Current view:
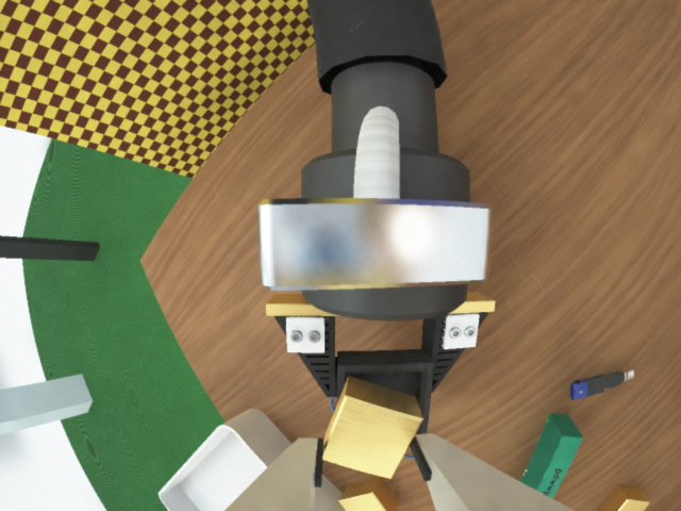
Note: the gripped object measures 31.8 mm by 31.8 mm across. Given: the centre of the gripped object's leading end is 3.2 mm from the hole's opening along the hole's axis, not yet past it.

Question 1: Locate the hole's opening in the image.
x=385, y=408

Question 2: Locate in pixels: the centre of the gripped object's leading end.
x=369, y=415

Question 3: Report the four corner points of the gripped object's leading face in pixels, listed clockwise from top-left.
x=350, y=377, x=412, y=396, x=387, y=448, x=328, y=430

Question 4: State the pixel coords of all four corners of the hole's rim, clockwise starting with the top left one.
x=349, y=375, x=423, y=372, x=417, y=435, x=348, y=439

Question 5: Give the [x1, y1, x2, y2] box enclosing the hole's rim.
[348, 372, 423, 439]

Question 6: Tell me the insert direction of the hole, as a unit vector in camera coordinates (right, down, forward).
[0.00, 0.00, 1.00]

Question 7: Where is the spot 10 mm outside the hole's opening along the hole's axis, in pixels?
x=388, y=417

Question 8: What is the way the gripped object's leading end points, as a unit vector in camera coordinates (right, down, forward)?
[0.11, 0.01, 0.99]

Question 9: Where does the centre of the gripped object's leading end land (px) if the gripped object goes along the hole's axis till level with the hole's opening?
x=369, y=412

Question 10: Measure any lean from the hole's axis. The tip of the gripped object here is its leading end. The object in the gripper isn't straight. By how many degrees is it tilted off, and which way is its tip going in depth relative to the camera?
2°, tip away from the camera

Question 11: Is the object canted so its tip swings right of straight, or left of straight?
Right

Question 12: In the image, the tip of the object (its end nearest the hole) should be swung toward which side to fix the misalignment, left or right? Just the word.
left

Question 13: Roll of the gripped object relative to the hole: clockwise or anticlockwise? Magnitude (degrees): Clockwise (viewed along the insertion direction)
Clockwise, 19°

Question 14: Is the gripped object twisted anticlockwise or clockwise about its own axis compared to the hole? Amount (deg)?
Clockwise, 19°

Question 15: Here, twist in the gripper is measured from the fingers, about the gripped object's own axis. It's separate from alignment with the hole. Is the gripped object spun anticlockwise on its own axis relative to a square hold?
No
